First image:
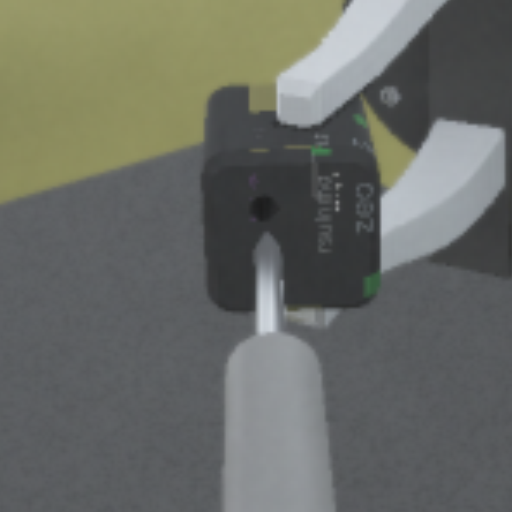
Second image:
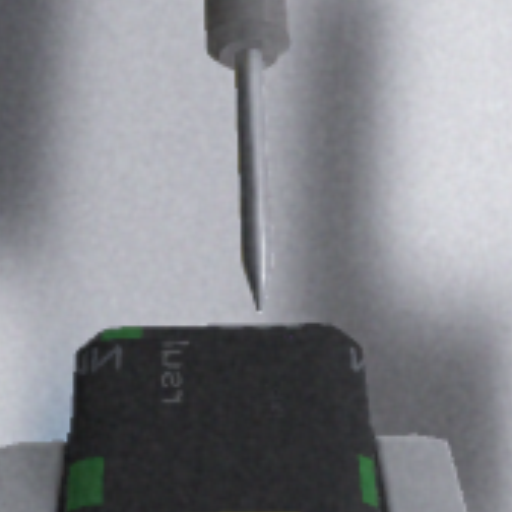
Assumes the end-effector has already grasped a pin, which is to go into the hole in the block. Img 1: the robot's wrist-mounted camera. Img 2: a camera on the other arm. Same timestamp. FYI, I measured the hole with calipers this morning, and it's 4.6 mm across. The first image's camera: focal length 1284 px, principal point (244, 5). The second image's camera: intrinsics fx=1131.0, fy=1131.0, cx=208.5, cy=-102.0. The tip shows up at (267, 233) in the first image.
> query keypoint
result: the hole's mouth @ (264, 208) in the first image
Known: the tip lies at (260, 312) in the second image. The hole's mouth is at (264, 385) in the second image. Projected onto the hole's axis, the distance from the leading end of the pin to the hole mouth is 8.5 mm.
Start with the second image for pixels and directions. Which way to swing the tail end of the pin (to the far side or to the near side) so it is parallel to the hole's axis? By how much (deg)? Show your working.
Tip at (260, 312)
30 mm back along its center line: (250, 98)
If it were straight, that would be at (250, 98)
The difference has a component of 0.0 px to the near side
At about 4.02 px/mm, that's 0.0 / 4.02 = 0.0 mm
Its tail end leans asin(0.0 / 30) = 0° that way
Final answer: 0°
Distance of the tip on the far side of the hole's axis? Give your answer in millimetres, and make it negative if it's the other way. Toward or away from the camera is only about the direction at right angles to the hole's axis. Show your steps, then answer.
The second image: tip at (260, 312), hole at (264, 385)
The first image: tip at (267, 233), hole at (264, 208)
Let g be the gap along the axis, d the offset away from the second image's camera, and s the offset to the right in the second image
s ≈ -0.2 mm
In the second image it looks 8.1 mm out along the axis: 0.94 g - 0.34 d = 8.1
In the first image it looks 0.3 mm across the axis (right is positive): -1.0 d + 0.05 s = 0.3
Solving: g = 8.5 mm, d = -0.3 mm
Final answer: -0.3
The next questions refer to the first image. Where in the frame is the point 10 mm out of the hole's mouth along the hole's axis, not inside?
(265, 237)
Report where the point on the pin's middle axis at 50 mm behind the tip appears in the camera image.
(275, 425)
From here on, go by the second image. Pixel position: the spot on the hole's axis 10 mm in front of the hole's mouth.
(260, 300)
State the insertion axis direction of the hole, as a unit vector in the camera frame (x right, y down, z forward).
[0.01, 0.73, -0.68]
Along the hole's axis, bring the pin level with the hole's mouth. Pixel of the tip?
(263, 384)
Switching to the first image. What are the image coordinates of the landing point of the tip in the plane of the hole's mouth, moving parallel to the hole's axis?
(266, 209)
